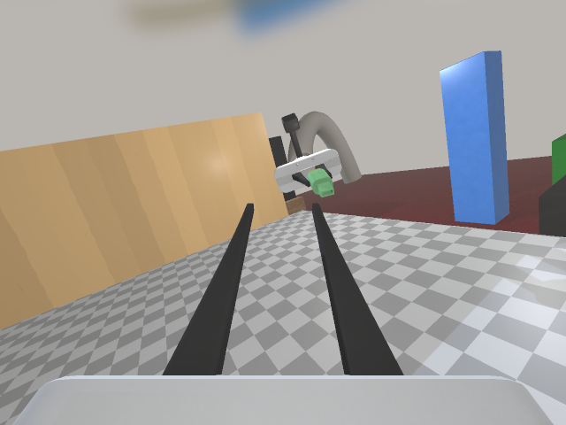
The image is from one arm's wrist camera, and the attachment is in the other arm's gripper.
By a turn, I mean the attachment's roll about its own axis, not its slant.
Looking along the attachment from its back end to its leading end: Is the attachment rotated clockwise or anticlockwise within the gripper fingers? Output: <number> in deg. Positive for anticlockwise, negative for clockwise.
5

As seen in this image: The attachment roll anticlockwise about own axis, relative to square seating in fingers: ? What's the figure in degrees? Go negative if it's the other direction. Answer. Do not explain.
-5
